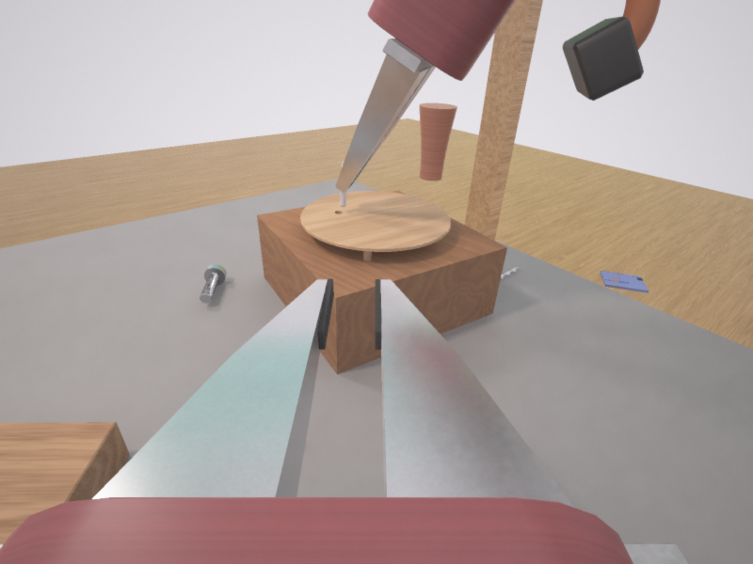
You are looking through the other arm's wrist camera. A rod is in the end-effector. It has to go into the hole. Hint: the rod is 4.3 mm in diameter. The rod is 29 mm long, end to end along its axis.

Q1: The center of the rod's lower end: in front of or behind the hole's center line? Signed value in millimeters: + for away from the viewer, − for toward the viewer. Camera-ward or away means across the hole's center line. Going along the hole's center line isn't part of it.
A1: -1
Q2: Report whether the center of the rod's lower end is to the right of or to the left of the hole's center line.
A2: right
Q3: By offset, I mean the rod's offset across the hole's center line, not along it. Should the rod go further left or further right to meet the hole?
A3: left
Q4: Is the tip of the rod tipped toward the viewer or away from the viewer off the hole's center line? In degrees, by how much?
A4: Can't tell exactly from this view: somewhere between 28° toward and 12° away. I'd look again from closer, or from another side.
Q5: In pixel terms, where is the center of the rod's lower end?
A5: (342, 207)
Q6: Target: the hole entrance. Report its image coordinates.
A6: (338, 212)
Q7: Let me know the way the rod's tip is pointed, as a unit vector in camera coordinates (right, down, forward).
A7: [-0.08, 0.93, 0.36]
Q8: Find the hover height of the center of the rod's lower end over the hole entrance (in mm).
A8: 4 mm
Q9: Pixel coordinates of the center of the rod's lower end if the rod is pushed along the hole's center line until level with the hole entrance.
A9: (342, 212)
